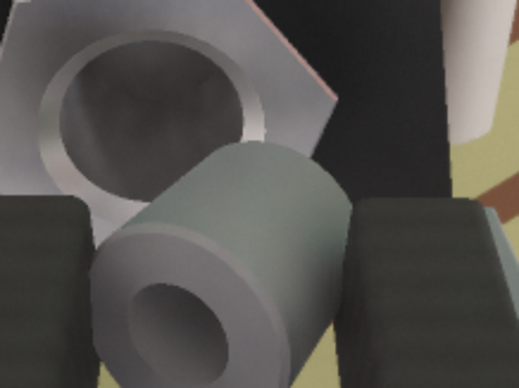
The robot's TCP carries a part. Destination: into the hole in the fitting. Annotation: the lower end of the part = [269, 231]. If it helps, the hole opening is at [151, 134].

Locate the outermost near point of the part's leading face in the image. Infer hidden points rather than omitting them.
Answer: [270, 142]
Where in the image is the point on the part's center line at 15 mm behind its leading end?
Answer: [190, 320]
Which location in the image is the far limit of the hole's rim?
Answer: [160, 212]
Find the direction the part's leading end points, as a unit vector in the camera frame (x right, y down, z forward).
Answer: [0.44, -0.28, 0.85]
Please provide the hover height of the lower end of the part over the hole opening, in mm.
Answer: 12.1 mm
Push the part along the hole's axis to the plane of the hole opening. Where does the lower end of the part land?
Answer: [256, 162]
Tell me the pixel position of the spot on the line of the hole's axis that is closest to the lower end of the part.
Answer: [150, 201]
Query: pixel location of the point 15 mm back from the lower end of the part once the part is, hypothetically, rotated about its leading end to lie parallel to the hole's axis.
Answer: [291, 351]
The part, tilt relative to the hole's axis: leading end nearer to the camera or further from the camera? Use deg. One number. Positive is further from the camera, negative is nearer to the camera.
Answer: +8.7
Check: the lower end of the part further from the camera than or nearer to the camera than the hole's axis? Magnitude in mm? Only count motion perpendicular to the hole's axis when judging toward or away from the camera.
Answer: Further, 4.4 mm
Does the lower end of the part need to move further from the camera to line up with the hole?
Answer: No
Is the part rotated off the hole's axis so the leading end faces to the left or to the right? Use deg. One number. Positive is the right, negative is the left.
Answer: +29.7
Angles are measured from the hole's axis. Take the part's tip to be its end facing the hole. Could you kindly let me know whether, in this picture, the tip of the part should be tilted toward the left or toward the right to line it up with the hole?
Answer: The tip should be tilted toward the left.
